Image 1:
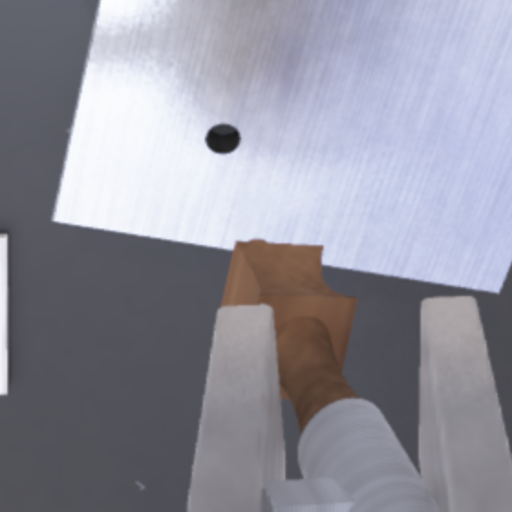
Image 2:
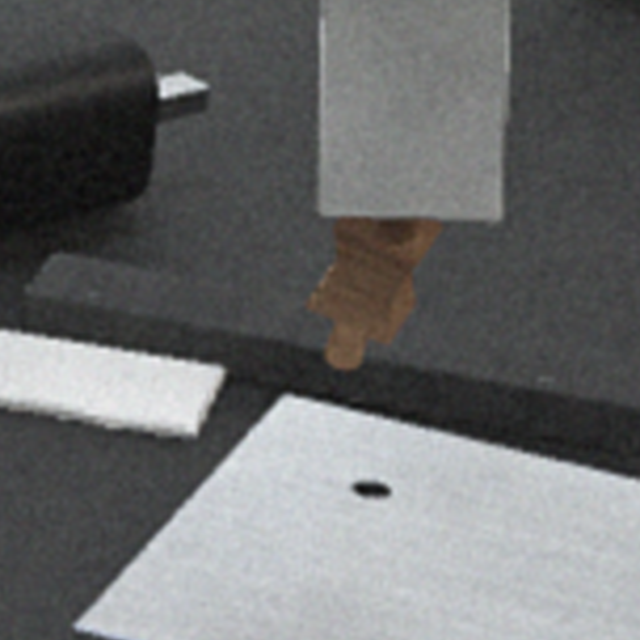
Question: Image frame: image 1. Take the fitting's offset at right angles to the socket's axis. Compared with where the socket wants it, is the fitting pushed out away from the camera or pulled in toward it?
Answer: Pushed out
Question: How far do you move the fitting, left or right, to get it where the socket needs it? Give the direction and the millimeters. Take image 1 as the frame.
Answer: 4.4 mm left
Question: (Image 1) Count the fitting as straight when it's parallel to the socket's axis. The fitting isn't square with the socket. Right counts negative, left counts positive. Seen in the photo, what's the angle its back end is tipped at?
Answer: -12.1°
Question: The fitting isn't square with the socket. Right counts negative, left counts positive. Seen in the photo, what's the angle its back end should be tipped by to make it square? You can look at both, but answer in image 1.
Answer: 12.1°
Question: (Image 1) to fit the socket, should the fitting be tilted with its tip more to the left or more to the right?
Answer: right
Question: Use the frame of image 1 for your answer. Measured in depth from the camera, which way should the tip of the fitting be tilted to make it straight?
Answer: Toward the camera
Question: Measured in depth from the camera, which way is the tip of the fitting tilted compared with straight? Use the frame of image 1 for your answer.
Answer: Away from the camera
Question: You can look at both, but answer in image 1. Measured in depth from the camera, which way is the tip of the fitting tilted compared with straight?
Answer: Away from the camera
